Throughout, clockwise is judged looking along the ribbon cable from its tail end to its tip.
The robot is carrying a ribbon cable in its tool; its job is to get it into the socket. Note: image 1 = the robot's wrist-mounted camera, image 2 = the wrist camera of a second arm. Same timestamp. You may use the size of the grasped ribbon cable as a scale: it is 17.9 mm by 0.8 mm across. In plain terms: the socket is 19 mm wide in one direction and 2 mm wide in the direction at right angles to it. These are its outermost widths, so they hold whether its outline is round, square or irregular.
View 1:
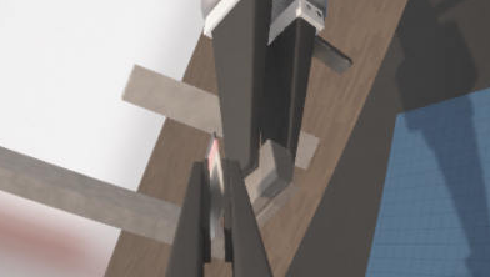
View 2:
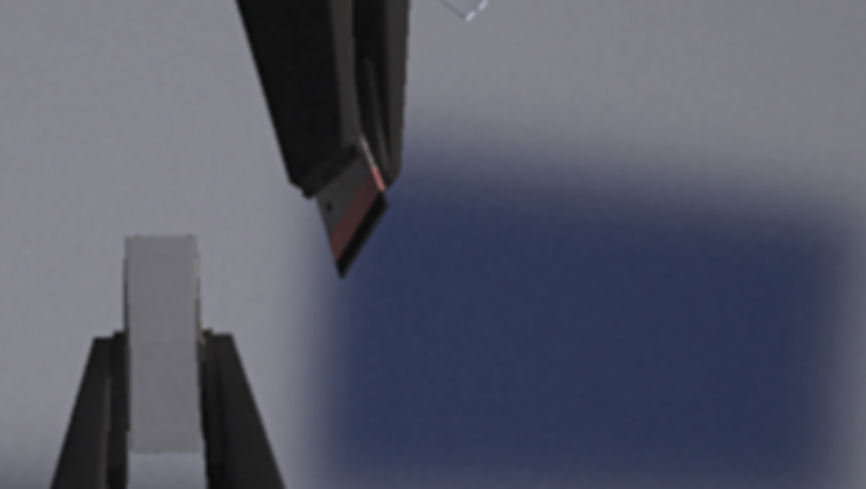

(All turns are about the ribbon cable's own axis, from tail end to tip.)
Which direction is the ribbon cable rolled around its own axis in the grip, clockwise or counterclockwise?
clockwise
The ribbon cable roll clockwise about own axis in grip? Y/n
yes
